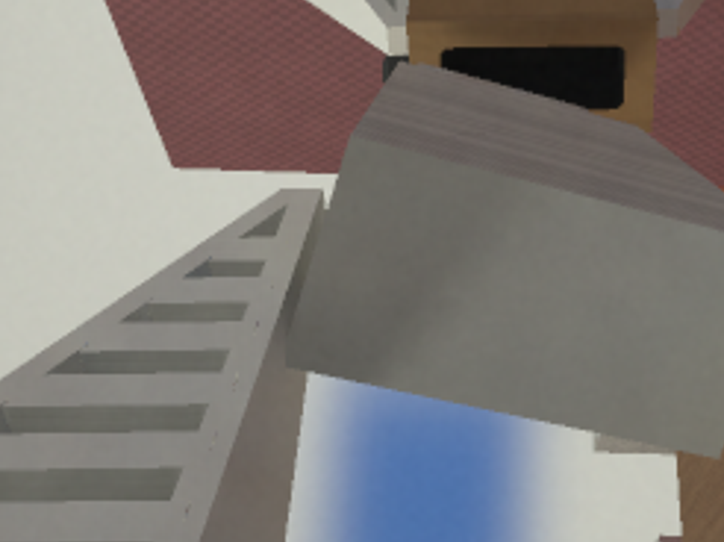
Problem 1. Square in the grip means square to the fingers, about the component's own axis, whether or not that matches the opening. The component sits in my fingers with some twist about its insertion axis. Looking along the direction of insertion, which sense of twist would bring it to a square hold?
Counterclockwise
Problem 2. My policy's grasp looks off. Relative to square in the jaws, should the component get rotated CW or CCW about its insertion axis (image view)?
CCW
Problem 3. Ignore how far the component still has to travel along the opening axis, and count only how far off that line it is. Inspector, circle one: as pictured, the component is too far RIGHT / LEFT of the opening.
Left
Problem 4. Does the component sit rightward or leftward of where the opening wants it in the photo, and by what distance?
Leftward, 5.5 mm
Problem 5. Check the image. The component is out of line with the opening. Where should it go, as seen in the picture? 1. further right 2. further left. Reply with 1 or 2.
1
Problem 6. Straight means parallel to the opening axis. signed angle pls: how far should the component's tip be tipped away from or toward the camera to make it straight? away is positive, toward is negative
-18°
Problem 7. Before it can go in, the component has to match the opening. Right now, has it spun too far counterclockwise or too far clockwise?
clockwise
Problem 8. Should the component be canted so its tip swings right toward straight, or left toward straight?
Right
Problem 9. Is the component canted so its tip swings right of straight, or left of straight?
Left
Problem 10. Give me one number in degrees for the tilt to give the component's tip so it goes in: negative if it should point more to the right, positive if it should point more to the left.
-7°
